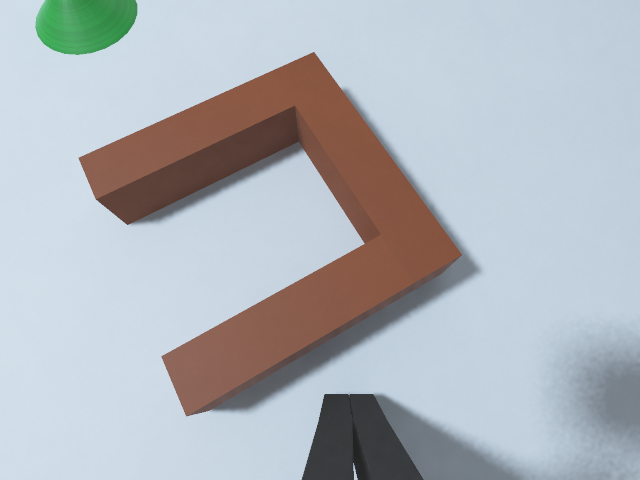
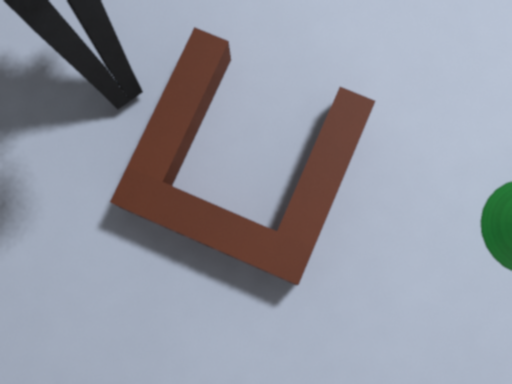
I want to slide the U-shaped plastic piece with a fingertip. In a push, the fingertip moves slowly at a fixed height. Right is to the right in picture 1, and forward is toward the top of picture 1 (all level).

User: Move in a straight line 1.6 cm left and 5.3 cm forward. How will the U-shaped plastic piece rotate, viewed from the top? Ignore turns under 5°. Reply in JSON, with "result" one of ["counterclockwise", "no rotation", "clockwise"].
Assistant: {"result": "no rotation"}

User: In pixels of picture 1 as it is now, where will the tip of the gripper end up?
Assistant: [309, 277]

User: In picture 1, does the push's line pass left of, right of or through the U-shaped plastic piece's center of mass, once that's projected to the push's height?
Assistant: Through it
